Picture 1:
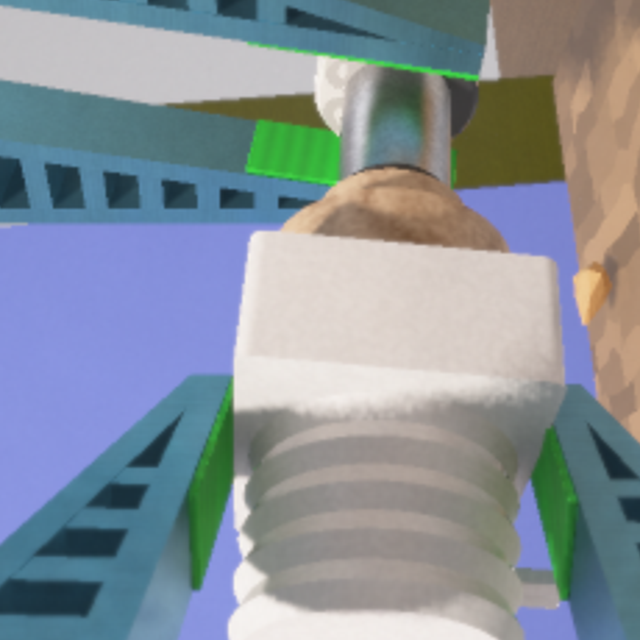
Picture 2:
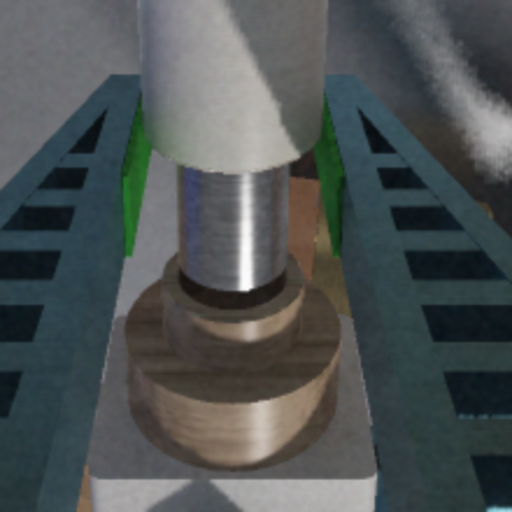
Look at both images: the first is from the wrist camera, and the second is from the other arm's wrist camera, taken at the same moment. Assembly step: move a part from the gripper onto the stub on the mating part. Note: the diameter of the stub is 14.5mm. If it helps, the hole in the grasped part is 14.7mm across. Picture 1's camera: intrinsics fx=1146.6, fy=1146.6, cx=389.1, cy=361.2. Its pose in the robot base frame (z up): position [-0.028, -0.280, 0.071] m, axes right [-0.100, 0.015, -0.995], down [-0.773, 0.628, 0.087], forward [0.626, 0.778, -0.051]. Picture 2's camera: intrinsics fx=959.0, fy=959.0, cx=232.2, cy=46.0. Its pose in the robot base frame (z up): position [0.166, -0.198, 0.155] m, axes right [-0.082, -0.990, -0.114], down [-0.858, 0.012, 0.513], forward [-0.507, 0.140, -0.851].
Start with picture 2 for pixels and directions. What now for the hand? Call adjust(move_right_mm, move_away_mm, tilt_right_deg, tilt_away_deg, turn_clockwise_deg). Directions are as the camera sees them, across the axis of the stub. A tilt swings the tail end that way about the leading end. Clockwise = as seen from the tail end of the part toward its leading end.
adjust(0.0, 0.0, 0, 0, 0)
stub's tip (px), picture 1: [393, 203]
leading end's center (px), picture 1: [392, 221]
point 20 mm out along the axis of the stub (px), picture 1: [389, 331]
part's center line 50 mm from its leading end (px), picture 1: [377, 597]
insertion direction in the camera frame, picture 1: [0.03, -0.82, 0.57]
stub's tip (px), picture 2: [232, 255]
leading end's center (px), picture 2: [232, 274]
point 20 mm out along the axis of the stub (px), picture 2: [232, 373]
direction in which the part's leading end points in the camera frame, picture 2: [0.00, -0.92, -0.40]
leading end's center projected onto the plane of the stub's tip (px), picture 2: [232, 256]
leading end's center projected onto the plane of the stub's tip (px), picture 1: [393, 203]
